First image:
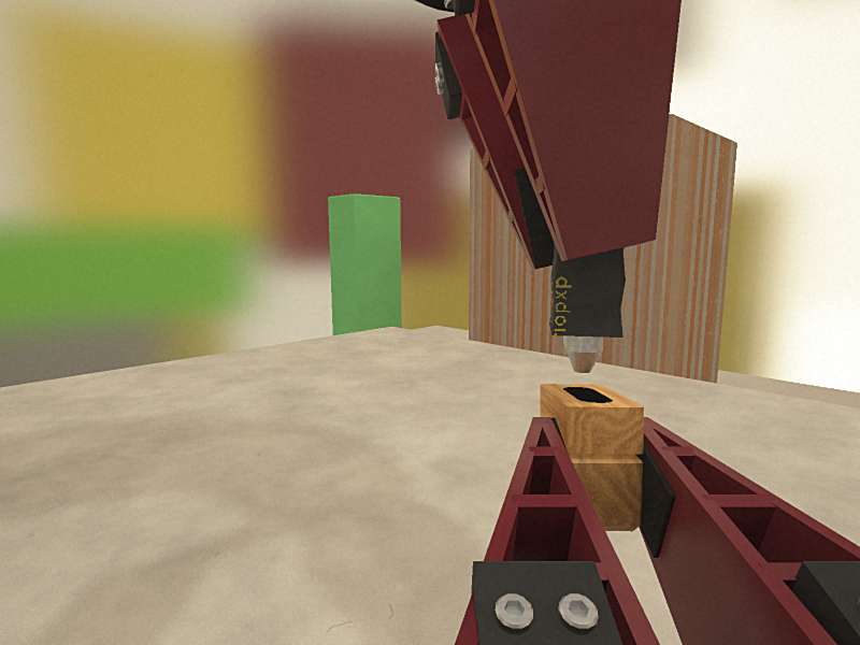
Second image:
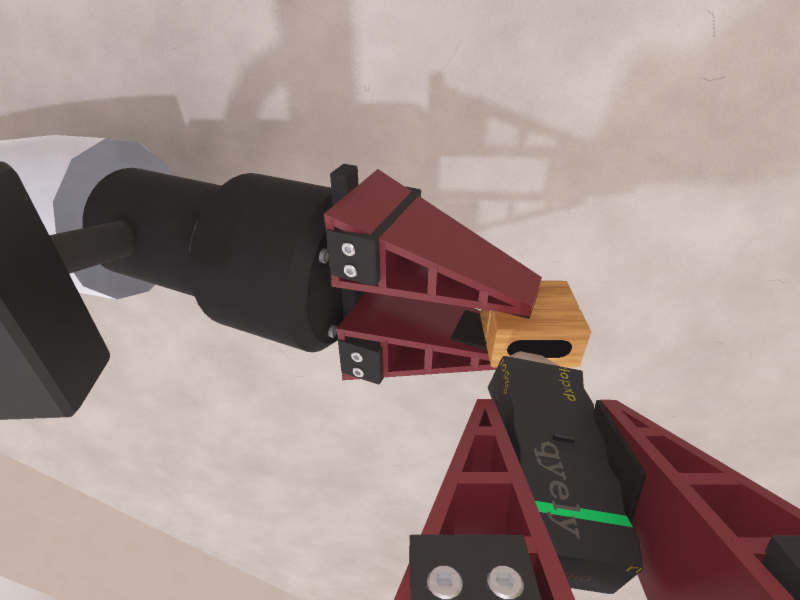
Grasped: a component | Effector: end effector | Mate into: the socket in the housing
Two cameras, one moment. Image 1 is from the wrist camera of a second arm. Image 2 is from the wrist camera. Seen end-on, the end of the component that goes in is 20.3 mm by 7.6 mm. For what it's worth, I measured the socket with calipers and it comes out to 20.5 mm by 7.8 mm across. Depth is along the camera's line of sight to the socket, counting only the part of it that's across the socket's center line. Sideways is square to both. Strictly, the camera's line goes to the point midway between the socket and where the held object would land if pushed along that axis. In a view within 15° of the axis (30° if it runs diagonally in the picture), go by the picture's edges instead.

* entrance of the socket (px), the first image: (586, 394)
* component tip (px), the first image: (580, 369)
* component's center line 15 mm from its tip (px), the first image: (583, 303)
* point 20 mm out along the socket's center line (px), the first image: (587, 310)
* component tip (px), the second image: (529, 357)
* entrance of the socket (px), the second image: (539, 349)
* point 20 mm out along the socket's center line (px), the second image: (556, 398)
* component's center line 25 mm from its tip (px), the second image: (544, 426)
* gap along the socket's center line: 7 mm
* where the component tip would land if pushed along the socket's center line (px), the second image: (524, 342)
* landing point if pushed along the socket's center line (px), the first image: (580, 398)

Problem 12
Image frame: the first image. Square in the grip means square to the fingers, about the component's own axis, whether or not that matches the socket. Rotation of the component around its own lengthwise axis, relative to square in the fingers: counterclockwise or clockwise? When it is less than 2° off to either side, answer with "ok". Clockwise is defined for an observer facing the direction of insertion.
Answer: clockwise

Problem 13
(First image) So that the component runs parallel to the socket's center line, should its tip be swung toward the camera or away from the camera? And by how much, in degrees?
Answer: toward, 3°

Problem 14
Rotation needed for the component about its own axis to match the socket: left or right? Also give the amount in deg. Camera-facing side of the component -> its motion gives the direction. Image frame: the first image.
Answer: right, 11°

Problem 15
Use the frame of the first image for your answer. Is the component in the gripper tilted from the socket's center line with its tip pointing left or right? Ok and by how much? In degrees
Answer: left, 1°

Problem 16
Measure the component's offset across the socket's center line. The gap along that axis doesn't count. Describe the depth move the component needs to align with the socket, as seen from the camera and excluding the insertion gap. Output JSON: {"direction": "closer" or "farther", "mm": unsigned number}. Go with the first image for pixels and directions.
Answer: {"direction": "farther", "mm": 6}

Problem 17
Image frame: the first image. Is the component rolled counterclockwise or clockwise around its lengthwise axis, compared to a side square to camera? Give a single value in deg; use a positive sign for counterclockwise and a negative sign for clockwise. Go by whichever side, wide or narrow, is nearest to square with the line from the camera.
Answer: 5
